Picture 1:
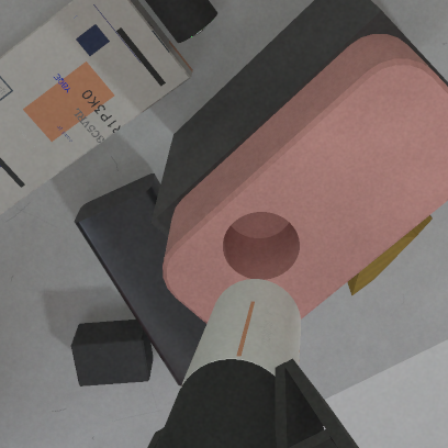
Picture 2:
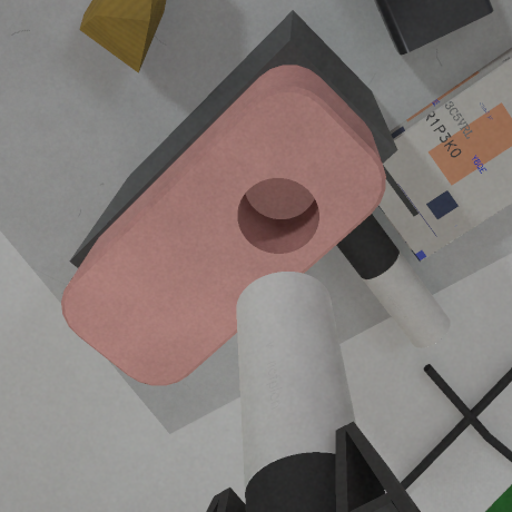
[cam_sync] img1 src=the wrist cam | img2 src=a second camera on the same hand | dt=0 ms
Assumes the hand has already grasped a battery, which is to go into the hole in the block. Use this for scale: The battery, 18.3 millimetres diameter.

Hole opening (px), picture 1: (261, 246)
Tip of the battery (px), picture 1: (256, 322)
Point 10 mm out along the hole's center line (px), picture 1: (262, 267)
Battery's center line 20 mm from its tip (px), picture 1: (246, 364)
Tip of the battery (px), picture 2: (283, 305)
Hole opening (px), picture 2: (278, 216)
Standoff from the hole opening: 36.2 mm
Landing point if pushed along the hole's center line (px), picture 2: (287, 229)
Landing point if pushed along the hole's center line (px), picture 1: (253, 234)
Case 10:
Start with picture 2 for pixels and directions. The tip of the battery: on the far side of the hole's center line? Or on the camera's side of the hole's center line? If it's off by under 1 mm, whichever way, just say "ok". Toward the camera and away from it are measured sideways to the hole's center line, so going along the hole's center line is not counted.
Far side
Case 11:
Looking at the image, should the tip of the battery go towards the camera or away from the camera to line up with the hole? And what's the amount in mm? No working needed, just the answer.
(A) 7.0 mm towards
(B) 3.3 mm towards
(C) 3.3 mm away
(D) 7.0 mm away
B
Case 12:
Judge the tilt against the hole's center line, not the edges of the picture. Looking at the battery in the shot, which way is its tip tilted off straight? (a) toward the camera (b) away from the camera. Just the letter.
a
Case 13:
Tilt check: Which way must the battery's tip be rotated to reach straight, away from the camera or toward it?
The tip must be rotated 14° away from the camera.
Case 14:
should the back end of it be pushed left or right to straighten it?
left
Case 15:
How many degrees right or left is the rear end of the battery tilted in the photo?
7° right.
